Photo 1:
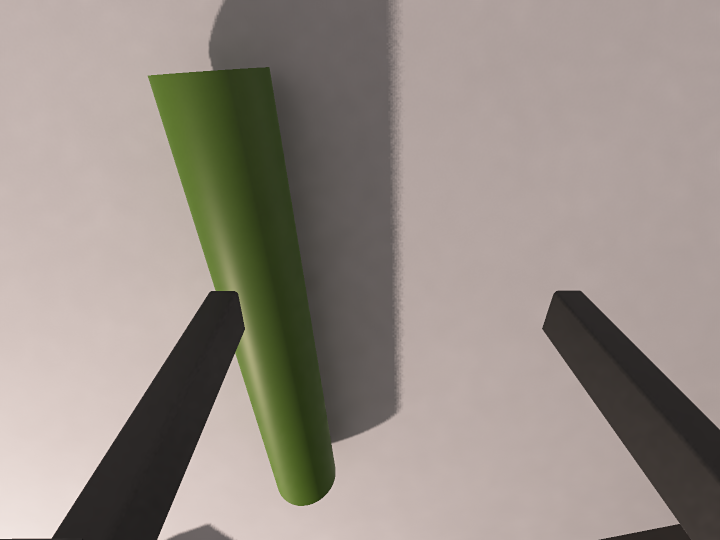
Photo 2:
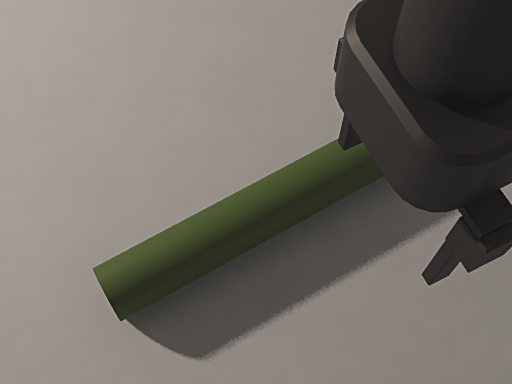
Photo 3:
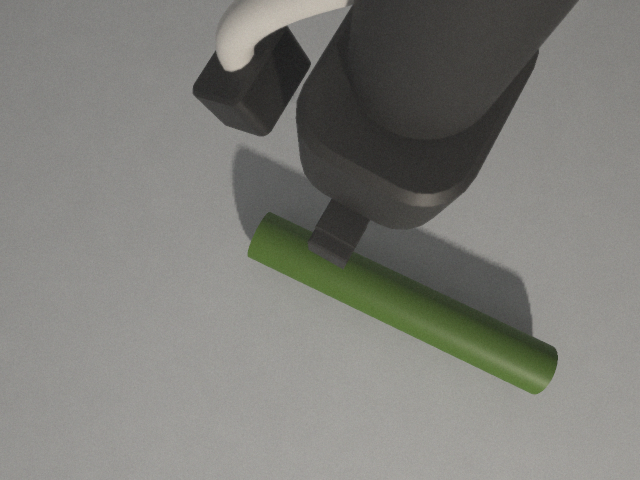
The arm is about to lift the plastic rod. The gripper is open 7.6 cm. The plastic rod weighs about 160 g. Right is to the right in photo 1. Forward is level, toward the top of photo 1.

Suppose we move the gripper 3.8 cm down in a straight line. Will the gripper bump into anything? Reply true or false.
true
